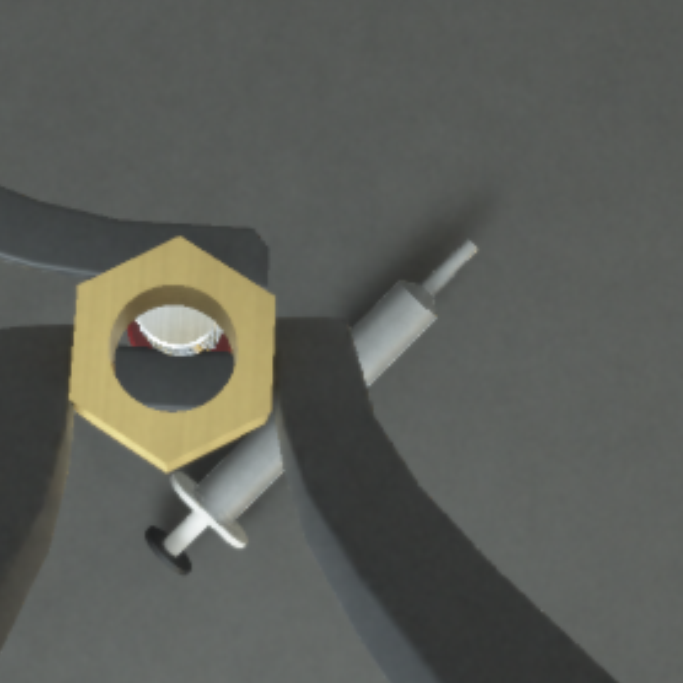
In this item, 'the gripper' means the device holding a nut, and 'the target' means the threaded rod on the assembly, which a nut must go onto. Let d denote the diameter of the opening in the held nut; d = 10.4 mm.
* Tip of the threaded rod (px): [178, 302]
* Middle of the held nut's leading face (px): [173, 364]
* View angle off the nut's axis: 9 degrees

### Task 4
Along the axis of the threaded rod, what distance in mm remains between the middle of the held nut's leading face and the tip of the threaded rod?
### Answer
Can't tell exactly from nearly end-on: roughly 23 to 39 mm. A look from the side would settle it.
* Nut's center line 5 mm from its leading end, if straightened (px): [171, 361]
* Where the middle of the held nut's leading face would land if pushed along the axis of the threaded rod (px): [181, 378]

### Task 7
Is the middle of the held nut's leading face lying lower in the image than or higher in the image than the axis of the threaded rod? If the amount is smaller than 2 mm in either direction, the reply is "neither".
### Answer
Lower

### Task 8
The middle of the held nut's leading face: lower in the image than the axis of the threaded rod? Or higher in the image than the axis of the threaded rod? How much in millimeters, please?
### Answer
8.1 mm lower

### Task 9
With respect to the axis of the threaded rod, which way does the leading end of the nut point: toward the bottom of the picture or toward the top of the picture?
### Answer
Down

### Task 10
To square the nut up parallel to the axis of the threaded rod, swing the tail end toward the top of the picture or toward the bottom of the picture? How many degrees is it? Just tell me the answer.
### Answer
6 degrees down
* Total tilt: 6 degrees
